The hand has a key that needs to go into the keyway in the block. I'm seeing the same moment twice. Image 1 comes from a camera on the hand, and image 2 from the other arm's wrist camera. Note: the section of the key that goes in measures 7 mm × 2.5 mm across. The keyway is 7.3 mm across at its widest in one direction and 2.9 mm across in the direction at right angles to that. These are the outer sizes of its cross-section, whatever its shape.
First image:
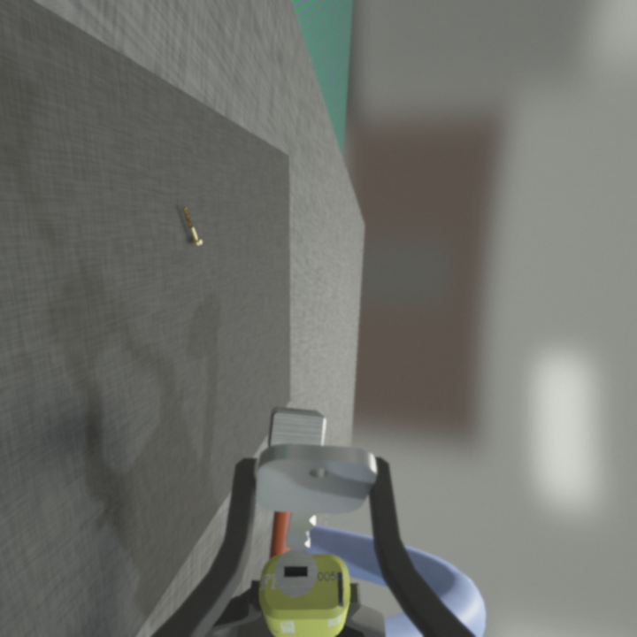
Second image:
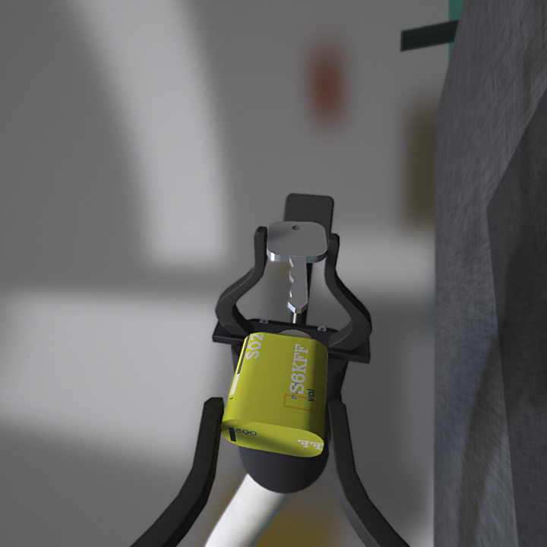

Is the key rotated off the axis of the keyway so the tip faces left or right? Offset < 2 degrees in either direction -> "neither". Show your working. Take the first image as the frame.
Tip at (296, 546)
50 mm back along its center line: (319, 461)
If it were straight, that would be at (289, 460)
The difference has a component of 29.6 px right
At about 4.8 px/mm, that's 29.6 / 4.8 = 6.2 mm
Its tail end leans asin(6.2 / 50) = 7° that way, so its tip points left
Final answer: Left

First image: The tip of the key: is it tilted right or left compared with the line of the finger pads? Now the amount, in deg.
Left, 7 degrees

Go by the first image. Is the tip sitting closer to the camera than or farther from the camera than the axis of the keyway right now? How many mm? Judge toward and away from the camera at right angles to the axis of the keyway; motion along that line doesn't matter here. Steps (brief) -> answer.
The first image: tip at (296, 546), keyway at (295, 571)
The second image: tip at (297, 310), keyway at (294, 343)
Let g be the gap along the axis, d the offset away from the first image's camera, and s the offset to the right in the first image
s ≈ 0.8 mm
In the first image it looks 6.3 mm out along the axis: 0.27 g + 0.96 d - 0.01 s = 6.3
In the second image it looks 10.8 mm out along the axis: 0.8 g + 0.6 d + 0.05 s = 10.8
Solving: g = 10.8 mm, d = 3.5 mm
Final answer: Farther, 3.5 mm

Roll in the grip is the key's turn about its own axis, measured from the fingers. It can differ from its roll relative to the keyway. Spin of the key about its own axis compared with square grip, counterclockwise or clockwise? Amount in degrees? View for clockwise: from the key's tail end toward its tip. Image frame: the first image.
0 degrees
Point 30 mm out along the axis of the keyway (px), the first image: (292, 534)
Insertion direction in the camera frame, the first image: [-0.01, 0.75, 0.67]
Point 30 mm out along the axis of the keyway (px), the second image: (303, 281)
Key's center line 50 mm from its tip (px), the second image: (296, 228)
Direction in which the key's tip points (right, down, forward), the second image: [-0.04, 0.66, -0.75]
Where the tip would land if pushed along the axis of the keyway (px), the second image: (294, 335)
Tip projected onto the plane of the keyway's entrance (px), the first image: (297, 558)
